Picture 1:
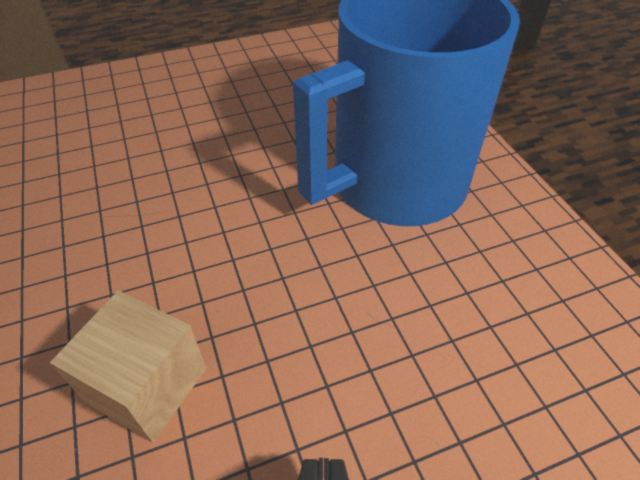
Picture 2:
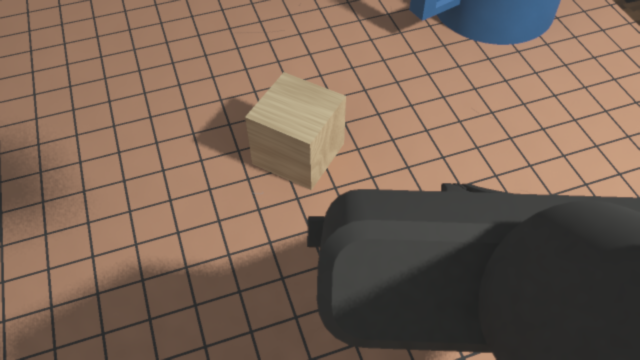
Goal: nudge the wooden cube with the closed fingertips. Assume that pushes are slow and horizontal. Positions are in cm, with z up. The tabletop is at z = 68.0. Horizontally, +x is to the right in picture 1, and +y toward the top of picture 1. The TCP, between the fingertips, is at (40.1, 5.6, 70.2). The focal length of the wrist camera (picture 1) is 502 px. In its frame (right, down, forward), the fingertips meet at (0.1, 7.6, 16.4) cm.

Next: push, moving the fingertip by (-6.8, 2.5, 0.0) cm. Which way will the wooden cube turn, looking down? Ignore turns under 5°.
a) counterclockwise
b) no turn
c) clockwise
c
